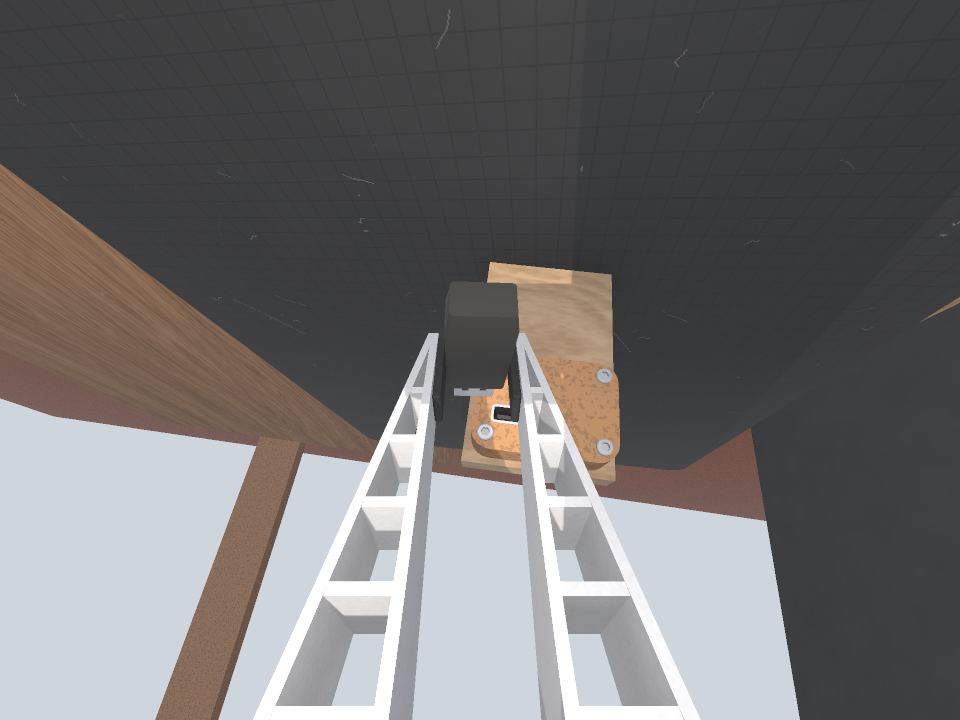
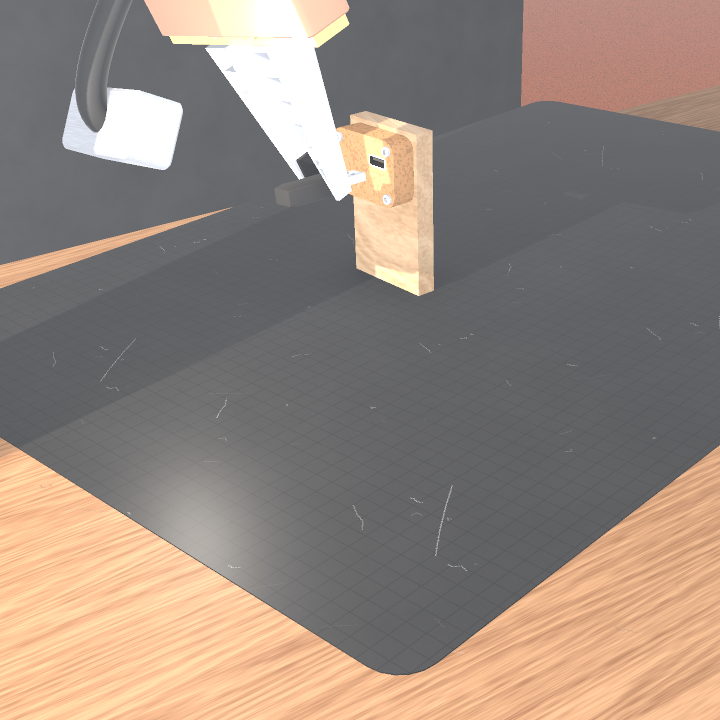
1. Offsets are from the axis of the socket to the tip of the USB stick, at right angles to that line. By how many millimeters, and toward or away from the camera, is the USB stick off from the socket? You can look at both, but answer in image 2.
12.8 mm toward the camera.
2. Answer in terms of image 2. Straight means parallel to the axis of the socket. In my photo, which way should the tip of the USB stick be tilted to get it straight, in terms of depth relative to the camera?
Away from the camera
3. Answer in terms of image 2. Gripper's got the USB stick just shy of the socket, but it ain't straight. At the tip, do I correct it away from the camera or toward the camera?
Away
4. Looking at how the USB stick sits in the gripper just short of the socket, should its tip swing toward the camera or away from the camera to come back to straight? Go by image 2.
Its tip should swing 3° away from the camera.
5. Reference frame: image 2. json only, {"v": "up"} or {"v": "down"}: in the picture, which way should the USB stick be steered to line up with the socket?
{"v": "up"}
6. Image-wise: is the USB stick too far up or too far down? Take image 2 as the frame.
Too far down
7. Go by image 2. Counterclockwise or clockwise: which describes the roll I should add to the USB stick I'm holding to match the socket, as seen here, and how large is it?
Clockwise, 7°.
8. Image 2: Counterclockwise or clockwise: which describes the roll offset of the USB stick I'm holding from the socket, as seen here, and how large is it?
Counterclockwise, 7°.
